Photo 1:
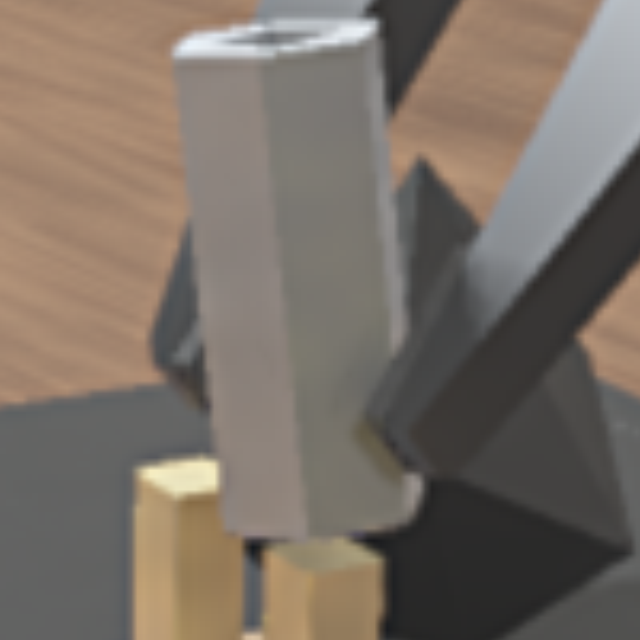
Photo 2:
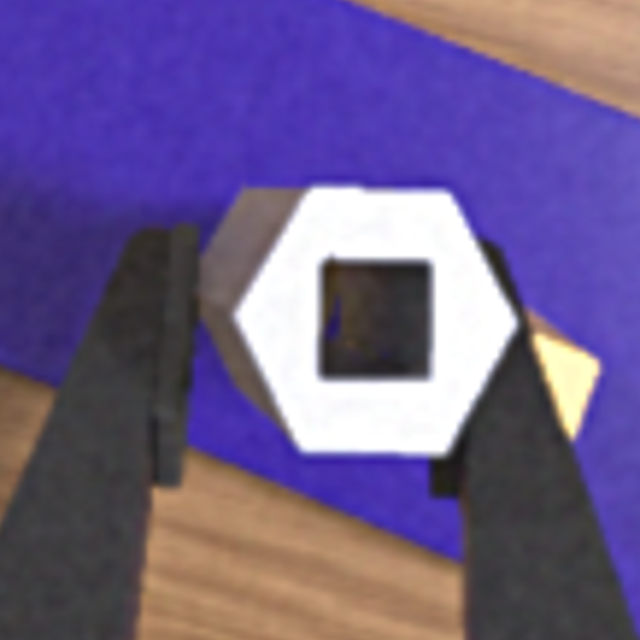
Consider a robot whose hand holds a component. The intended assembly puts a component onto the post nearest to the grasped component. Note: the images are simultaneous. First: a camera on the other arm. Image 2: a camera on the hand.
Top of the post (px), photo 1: (323,554)
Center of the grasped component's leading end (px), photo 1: (324,515)
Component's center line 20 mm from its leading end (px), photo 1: (296,243)
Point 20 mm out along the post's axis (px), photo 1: (330,289)
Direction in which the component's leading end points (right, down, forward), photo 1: [0.09, 0.95, 0.28]
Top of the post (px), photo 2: (294,284)
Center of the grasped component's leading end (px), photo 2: (294,287)
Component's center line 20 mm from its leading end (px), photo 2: (336,303)
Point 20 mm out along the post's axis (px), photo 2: (288,302)
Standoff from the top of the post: 3.0 mm
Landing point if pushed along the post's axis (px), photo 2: (294,284)
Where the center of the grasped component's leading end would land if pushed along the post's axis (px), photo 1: (323,553)
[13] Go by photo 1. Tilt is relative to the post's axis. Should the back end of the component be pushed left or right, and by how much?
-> Right, 7°
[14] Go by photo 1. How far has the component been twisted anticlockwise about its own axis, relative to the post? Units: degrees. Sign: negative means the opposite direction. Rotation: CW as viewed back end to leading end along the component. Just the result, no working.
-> +20
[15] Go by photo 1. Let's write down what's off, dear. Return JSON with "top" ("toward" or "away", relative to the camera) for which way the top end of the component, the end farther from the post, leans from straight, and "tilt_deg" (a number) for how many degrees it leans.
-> {"top": "away", "tilt_deg": 5}
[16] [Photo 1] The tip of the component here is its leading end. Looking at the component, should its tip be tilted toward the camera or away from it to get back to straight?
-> away
